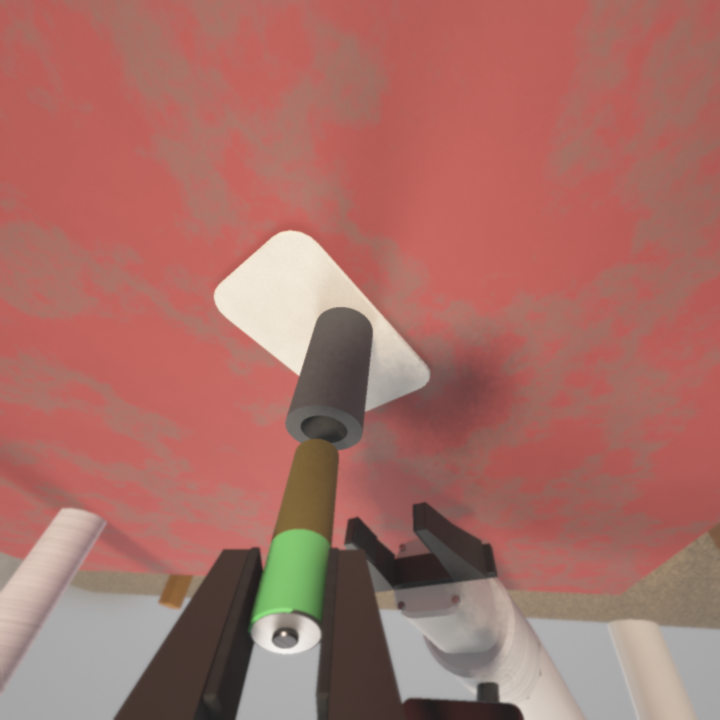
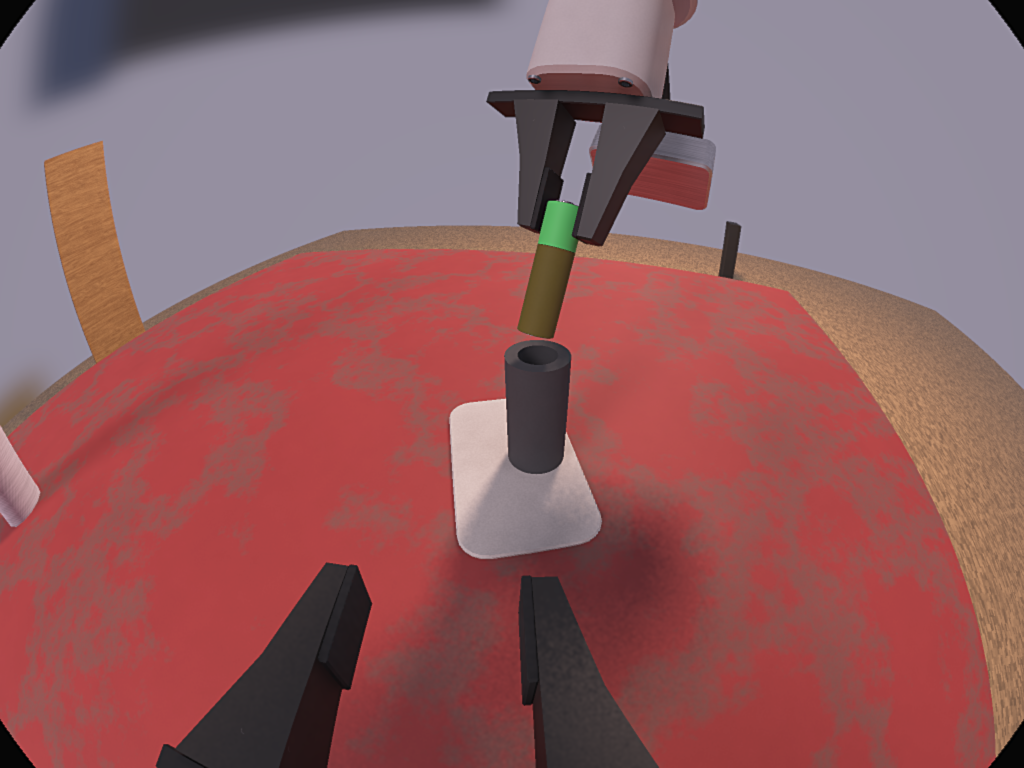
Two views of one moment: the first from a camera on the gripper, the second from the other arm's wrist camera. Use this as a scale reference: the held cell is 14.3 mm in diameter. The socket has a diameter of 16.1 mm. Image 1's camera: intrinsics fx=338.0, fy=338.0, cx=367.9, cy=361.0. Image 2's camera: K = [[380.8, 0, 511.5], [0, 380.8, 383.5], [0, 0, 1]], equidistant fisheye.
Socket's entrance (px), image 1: (323, 429)
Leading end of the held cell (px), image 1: (317, 456)
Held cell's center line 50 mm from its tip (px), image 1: (286, 634)
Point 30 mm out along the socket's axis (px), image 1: (305, 521)
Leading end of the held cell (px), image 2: (535, 333)
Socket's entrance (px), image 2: (537, 354)
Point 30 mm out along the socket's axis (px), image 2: (538, 281)
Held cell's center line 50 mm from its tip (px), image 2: (567, 205)
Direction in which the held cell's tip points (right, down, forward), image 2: [-0.23, 0.93, 0.30]
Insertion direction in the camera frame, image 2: [0.02, 0.84, 0.54]
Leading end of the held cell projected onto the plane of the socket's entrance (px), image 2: (535, 355)
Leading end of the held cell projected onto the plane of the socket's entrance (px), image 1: (322, 431)
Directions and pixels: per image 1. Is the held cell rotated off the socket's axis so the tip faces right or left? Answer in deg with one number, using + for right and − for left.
-1
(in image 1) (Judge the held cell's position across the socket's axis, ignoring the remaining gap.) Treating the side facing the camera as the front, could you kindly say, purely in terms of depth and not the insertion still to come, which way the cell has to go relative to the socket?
Toward the front
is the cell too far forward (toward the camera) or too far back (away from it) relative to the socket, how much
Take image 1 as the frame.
too far back, 1 mm
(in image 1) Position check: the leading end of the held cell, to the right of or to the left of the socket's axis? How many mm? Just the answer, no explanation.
0 mm
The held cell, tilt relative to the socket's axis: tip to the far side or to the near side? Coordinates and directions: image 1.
Far side
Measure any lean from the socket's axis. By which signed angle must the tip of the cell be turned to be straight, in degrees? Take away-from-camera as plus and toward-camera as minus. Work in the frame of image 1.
-21°
